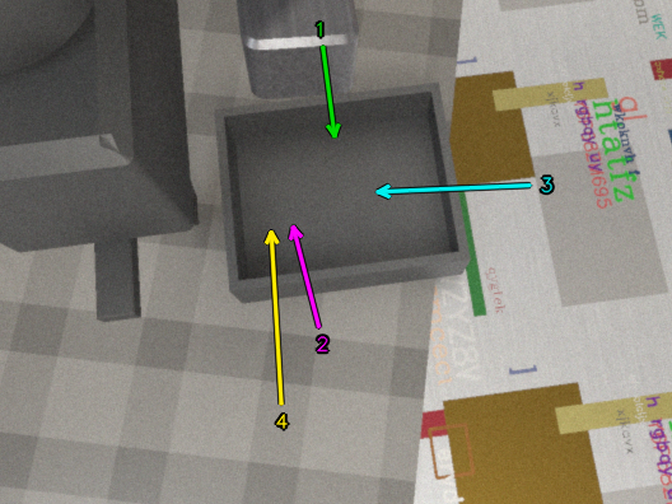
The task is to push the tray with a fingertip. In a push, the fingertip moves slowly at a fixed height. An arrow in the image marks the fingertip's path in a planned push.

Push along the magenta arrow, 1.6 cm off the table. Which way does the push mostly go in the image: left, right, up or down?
up

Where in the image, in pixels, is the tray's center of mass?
(340, 196)

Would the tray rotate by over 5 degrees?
Yes
